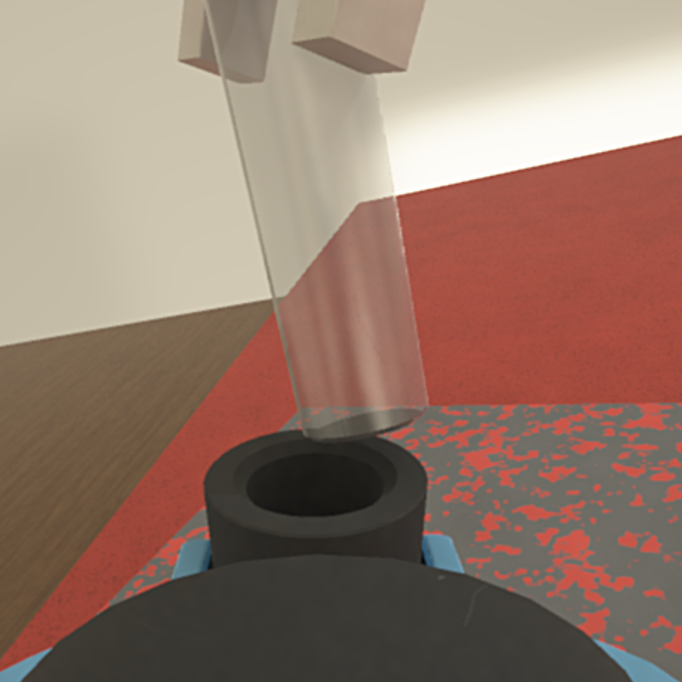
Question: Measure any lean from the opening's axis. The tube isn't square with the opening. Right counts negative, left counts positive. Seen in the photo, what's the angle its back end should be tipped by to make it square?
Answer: -12°

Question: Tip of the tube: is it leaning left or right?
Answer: Right.

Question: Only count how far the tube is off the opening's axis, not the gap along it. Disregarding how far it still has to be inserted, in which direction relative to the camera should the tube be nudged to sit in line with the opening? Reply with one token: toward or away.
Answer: toward

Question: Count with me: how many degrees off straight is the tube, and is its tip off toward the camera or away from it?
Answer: 12 degrees, toward the camera.

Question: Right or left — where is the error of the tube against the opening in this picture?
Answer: Right

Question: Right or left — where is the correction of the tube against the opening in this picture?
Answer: Left
